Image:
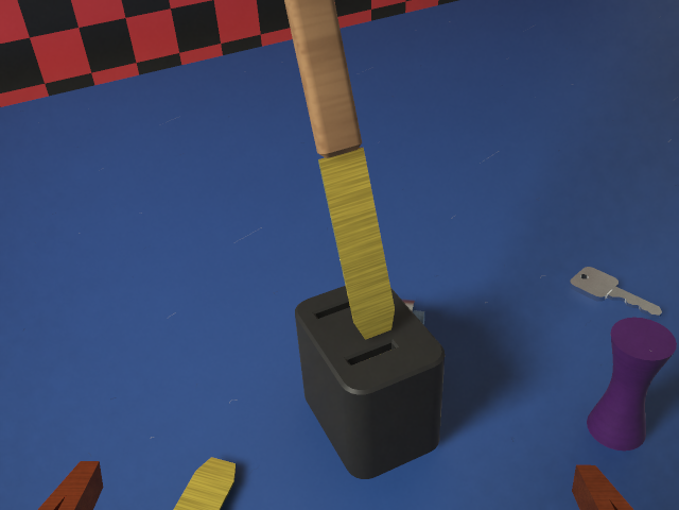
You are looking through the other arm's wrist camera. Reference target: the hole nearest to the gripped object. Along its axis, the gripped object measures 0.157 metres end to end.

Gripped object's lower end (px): (378,334)
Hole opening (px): (371,352)
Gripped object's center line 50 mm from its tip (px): (352,211)
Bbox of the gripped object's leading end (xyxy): [364, 329, 391, 339]
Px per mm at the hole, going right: 2.7
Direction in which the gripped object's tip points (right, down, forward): [0.21, 0.92, 0.33]
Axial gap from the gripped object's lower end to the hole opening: 2 mm
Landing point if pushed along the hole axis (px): (378,338)
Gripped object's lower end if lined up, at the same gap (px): (371,348)

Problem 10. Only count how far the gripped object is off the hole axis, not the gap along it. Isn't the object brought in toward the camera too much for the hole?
No

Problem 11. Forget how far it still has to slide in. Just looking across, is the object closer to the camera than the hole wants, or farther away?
farther away

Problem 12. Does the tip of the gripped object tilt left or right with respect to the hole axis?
Right

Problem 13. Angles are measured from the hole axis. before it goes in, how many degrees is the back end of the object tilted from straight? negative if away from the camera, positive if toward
-17.9°

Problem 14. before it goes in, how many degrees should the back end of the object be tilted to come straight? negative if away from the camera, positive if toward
+17.9°

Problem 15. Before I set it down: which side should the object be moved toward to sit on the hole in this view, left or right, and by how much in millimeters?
Left, 3 millimeters

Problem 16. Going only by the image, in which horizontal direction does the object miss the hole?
Rightward

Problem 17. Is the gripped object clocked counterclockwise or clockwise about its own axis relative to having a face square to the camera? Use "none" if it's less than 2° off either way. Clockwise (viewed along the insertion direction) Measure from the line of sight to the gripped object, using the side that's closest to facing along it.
Counterclockwise
